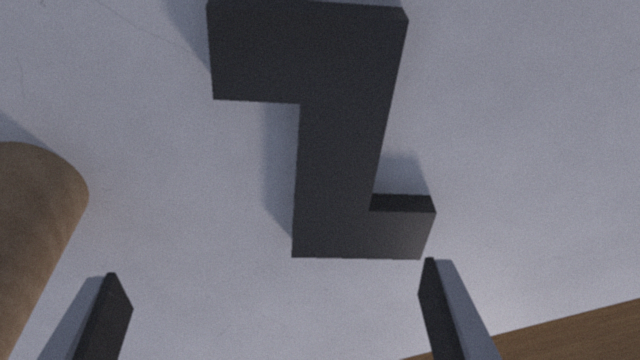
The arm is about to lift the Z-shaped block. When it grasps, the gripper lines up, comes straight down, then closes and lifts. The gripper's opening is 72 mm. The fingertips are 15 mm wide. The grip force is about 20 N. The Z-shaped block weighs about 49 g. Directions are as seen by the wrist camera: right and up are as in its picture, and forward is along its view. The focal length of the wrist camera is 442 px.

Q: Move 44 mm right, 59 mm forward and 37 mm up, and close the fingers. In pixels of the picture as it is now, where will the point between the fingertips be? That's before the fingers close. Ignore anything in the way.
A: (406, 149)

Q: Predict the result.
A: A finger hits the Z-shaped block on the way in.

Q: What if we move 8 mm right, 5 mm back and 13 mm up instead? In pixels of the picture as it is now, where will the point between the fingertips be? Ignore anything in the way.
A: (305, 234)

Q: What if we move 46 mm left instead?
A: (85, 282)

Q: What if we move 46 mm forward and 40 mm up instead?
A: (287, 136)
